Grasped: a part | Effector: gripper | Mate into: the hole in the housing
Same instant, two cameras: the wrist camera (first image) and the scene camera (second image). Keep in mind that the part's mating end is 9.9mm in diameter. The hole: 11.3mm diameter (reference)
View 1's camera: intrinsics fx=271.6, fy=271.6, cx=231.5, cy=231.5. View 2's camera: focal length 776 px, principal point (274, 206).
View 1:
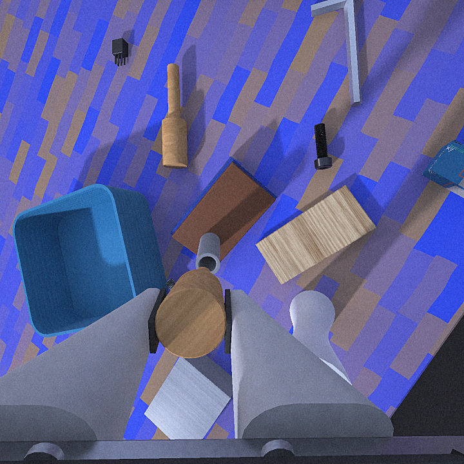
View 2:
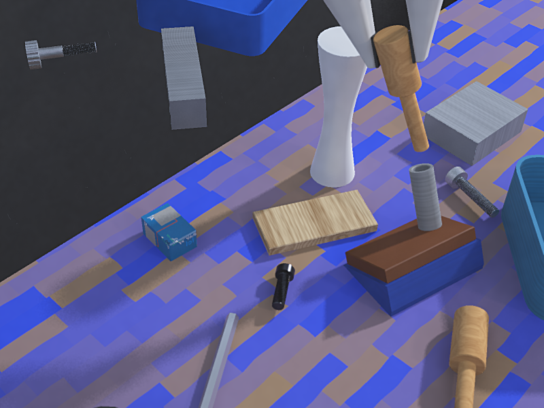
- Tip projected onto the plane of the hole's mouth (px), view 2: (424, 167)
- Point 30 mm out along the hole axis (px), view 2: (414, 124)
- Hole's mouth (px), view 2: (420, 168)
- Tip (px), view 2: (421, 147)
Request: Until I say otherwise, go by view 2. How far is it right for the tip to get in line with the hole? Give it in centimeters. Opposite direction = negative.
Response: -0.23
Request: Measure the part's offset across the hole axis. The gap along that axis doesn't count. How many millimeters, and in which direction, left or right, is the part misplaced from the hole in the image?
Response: 2.3 mm, right
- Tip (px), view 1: (202, 274)
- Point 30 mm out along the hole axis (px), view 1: (205, 288)
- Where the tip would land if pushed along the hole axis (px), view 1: (204, 264)
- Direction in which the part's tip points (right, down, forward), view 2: [0.33, 0.74, 0.59]
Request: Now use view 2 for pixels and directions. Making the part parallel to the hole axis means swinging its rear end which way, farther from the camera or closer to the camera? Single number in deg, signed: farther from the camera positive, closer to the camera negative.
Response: 17
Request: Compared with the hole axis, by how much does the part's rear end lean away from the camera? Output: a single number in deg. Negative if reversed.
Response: -17
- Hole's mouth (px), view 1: (207, 264)
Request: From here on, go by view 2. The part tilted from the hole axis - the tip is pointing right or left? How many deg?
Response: 5 degrees right
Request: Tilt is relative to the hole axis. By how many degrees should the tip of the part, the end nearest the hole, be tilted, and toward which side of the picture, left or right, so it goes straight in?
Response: 5° to the left
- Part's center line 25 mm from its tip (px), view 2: (412, 116)
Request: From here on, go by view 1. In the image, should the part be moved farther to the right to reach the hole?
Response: Yes
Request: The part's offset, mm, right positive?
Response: -2.3 mm
